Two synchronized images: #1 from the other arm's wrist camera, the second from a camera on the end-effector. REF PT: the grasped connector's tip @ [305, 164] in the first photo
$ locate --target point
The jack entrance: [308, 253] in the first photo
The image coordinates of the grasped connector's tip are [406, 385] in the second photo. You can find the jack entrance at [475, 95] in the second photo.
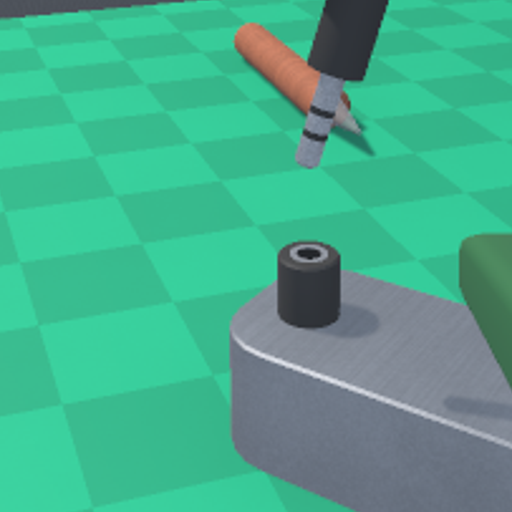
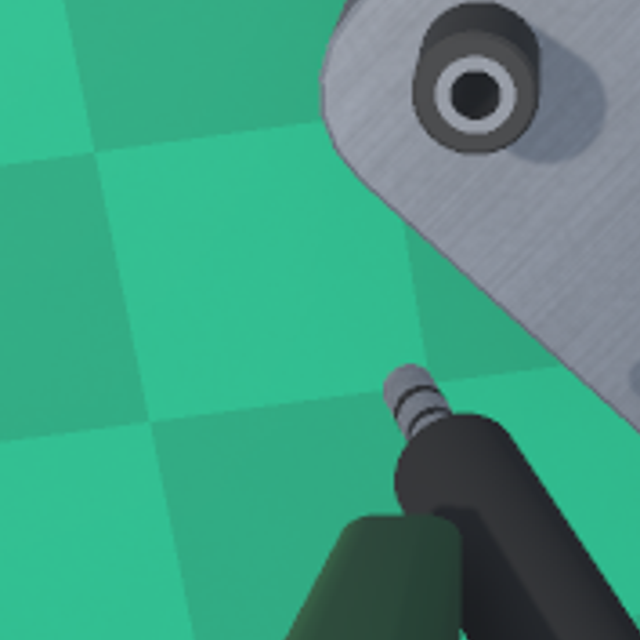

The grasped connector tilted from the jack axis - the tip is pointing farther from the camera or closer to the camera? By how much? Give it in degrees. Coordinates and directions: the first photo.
3.8 degrees closer

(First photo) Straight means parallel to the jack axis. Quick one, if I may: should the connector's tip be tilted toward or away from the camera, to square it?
Away

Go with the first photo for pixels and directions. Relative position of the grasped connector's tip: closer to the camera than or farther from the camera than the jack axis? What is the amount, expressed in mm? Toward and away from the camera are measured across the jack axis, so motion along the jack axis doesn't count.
14.9 mm closer

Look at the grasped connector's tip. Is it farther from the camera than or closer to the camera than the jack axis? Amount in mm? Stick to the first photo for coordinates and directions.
14.9 mm closer

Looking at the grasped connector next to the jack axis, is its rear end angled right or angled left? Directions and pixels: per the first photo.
Right

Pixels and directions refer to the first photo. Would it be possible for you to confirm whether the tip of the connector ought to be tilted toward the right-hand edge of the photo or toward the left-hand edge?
It ought to be tilted toward the right-hand edge.
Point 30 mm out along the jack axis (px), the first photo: [309, 70]
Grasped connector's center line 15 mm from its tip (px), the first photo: [337, 63]
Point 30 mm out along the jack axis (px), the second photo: [457, 226]
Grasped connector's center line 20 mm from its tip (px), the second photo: [482, 517]
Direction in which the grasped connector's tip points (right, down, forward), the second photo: [-0.31, -0.24, 0.92]
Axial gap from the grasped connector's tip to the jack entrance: 21.1 mm
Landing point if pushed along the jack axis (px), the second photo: [425, 275]
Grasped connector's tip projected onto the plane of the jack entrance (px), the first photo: [305, 302]

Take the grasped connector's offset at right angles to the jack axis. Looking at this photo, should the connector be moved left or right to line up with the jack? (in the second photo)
It should be moved right.

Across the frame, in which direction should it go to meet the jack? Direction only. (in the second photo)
right
